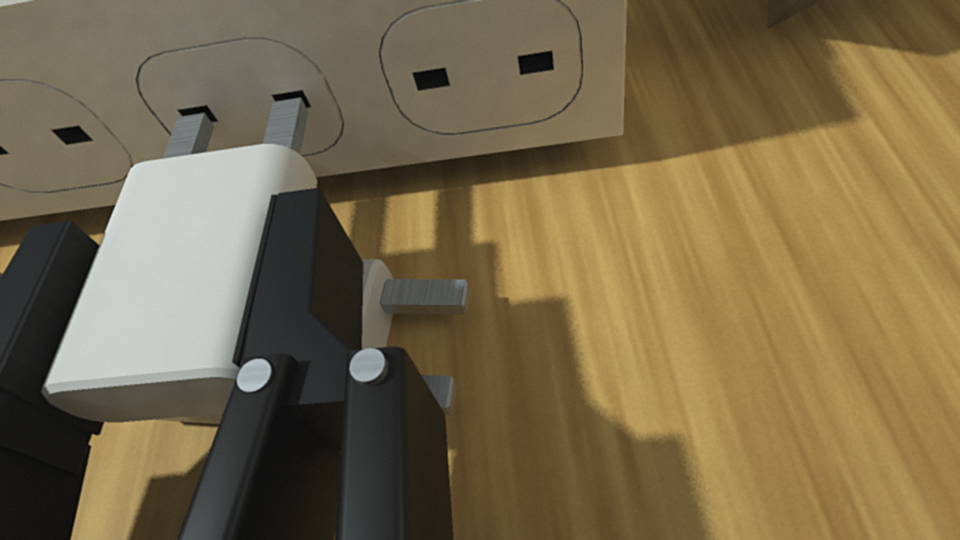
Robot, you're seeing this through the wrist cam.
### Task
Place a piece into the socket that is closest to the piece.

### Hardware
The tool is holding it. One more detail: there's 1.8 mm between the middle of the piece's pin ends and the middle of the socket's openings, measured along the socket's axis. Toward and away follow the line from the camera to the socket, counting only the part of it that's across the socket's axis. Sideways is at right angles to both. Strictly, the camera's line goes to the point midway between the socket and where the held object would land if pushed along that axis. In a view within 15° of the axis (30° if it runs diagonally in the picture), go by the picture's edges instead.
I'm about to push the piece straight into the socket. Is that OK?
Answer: Yes. It's lined up and straight, so slide it straight in.
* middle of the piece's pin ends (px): (243, 113)
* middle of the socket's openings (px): (244, 108)
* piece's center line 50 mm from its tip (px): (186, 314)
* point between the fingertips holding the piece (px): (204, 245)
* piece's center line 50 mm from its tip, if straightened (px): (184, 313)
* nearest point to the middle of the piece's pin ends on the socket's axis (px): (242, 114)
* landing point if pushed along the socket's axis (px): (245, 107)
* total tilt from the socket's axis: 0 deg
